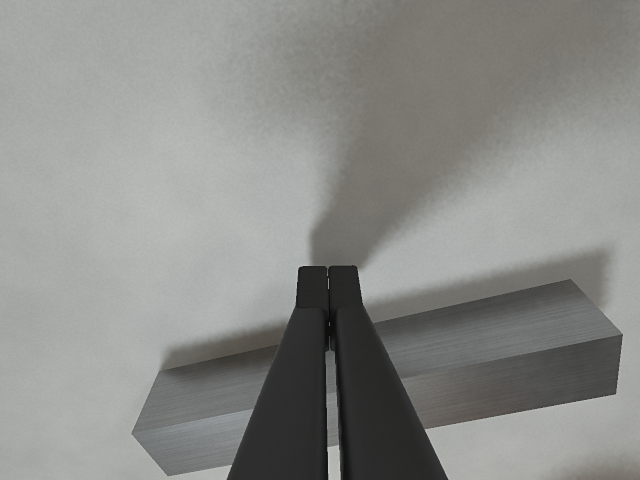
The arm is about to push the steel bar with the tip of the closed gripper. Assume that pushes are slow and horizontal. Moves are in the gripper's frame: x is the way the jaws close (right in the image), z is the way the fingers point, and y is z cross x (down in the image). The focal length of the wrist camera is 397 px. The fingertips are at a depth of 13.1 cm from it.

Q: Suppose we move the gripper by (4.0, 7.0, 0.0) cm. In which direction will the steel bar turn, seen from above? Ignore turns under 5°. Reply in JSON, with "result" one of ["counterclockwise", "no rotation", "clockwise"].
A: {"result": "clockwise"}
